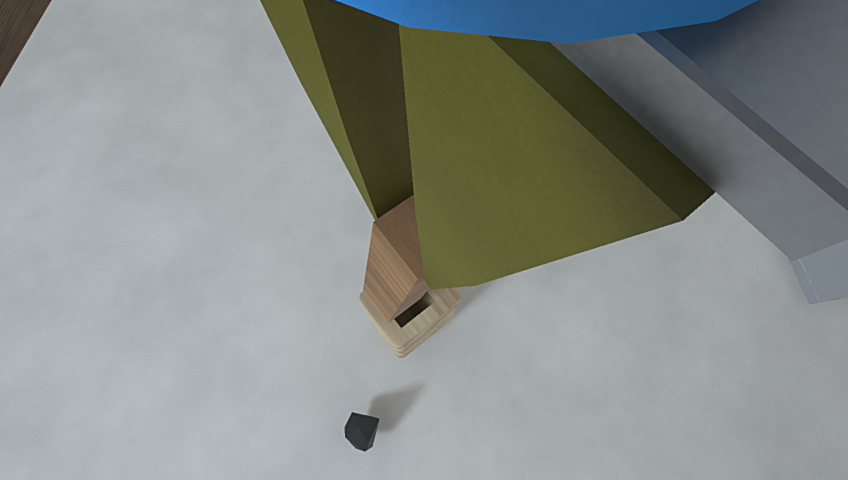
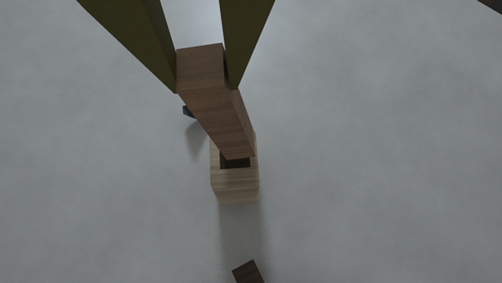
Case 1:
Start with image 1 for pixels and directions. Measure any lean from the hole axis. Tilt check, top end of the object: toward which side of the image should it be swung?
Left
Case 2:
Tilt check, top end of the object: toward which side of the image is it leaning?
Right
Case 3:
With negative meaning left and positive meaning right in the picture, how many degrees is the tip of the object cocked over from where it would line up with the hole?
-8°
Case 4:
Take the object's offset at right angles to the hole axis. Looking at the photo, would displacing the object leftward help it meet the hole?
No
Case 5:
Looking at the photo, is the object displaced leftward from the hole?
Yes
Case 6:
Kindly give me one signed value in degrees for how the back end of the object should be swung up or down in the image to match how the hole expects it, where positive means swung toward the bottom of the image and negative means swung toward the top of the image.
-4°
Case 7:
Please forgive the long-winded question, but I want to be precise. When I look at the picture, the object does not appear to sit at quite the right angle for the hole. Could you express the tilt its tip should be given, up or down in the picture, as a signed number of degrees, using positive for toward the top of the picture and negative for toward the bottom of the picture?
-4°
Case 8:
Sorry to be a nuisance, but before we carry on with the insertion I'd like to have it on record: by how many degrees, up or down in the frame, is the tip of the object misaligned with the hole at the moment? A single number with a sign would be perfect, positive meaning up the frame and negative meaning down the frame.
+4°
